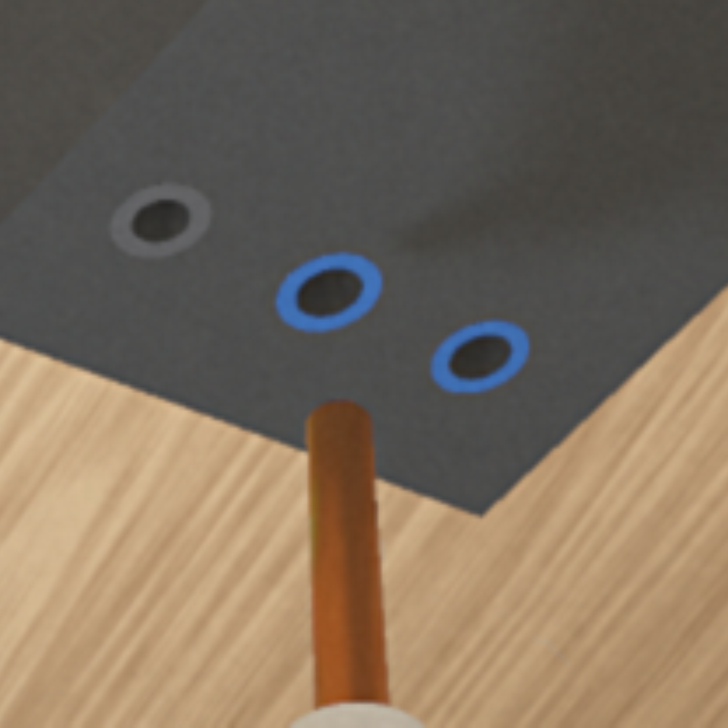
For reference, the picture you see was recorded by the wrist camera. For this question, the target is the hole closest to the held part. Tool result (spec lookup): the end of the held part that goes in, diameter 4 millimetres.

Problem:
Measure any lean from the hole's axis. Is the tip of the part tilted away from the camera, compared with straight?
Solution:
Yes

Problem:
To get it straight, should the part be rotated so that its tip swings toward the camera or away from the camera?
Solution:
Toward the camera

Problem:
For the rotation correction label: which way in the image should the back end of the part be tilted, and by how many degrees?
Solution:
Right, 10°

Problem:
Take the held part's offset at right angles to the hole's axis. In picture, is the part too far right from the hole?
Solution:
No

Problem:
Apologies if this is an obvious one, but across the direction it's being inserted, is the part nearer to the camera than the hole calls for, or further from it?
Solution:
nearer

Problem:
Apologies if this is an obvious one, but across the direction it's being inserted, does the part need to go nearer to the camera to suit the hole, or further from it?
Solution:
further
